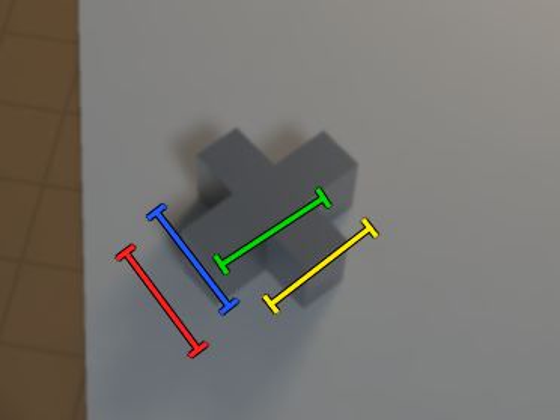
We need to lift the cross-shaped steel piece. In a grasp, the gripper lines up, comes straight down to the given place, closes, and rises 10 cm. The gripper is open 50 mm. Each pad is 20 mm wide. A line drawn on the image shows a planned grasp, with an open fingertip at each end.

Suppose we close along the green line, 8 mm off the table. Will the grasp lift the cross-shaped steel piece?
No
